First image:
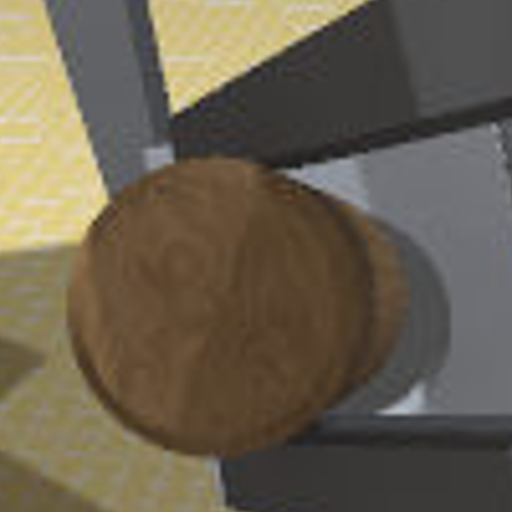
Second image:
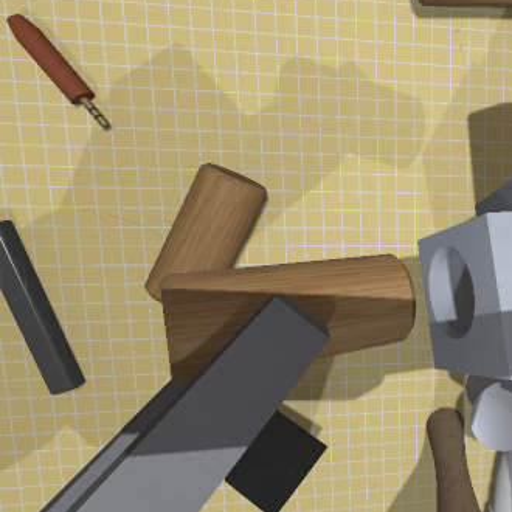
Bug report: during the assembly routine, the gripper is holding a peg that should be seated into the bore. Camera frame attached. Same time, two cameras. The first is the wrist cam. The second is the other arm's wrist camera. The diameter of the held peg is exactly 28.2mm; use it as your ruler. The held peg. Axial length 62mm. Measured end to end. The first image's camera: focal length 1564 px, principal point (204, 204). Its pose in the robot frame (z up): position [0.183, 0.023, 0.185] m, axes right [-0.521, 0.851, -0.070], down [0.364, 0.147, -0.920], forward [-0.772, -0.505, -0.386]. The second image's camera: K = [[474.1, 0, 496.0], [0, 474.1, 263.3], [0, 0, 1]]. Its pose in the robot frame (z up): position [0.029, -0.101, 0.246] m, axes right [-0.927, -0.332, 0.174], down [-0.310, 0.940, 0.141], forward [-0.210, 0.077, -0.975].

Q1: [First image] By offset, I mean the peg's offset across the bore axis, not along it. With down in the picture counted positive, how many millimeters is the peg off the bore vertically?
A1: -4.6 mm
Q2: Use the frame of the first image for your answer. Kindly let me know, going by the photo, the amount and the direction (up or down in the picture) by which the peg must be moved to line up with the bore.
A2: Down, 4.6 mm
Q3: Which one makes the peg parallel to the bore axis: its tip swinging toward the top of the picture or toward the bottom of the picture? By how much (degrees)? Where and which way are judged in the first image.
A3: up, 1 deg
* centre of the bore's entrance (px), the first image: (334, 324)
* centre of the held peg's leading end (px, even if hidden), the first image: (299, 298)
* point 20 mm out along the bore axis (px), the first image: (316, 333)
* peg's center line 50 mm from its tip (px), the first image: (230, 305)
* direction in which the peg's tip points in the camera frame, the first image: [0.20, 0.04, 0.98]
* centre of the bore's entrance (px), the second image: (450, 292)
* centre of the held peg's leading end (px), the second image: (399, 296)
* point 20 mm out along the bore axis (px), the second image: (396, 300)
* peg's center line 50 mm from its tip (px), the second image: (221, 323)
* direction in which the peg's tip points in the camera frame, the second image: [0.81, -0.10, 0.57]
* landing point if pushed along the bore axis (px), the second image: (456, 288)
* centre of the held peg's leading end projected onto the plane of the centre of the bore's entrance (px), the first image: (320, 292)
